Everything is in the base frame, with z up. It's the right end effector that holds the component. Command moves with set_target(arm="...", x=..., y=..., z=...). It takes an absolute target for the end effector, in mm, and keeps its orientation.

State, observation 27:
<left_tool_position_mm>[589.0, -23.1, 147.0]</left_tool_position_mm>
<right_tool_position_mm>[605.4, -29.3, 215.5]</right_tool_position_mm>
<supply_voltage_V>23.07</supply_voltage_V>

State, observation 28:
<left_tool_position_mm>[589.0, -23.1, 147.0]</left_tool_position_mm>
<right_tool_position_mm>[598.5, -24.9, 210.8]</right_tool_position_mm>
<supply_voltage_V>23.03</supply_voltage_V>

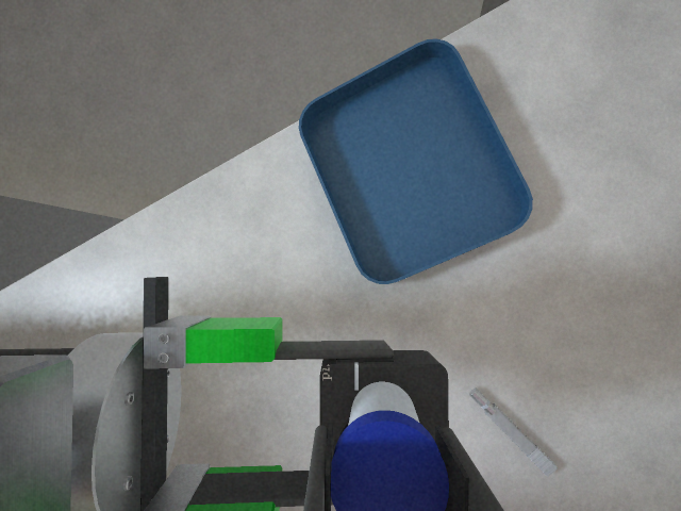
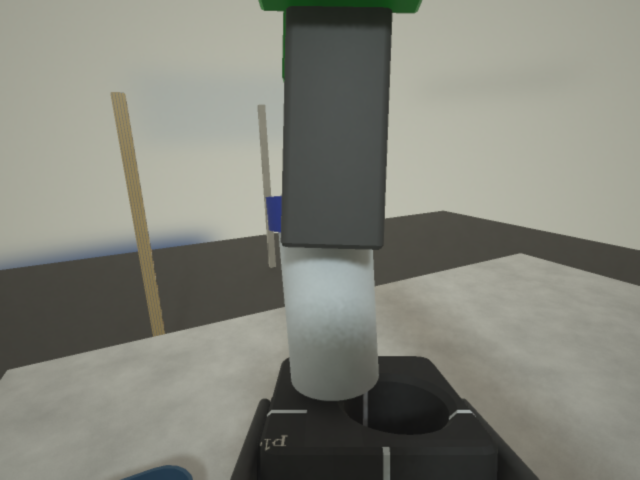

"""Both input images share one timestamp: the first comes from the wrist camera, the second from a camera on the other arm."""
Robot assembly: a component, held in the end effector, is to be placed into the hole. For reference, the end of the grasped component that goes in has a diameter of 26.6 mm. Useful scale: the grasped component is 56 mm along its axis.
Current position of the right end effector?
[598.5, -24.9, 210.8]
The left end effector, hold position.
set_target(arm="left", x=589.0, y=-23.1, z=147.0)
